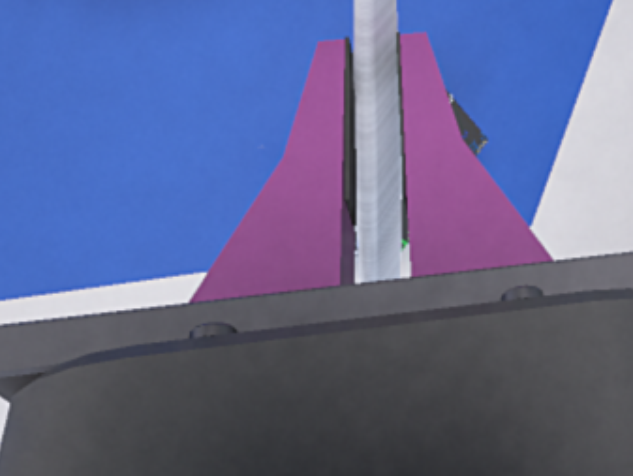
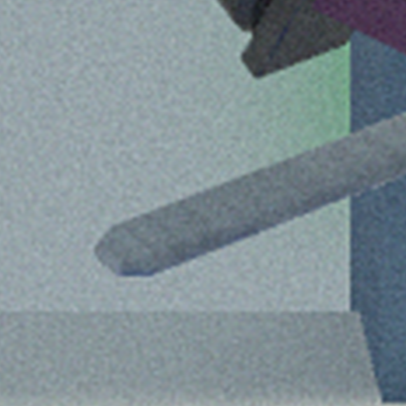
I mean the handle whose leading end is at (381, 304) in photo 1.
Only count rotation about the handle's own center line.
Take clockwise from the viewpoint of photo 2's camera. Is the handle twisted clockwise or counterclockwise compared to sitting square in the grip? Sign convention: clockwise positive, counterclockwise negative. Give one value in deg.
-31
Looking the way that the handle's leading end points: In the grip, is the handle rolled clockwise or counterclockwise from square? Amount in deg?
Clockwise, 31 deg
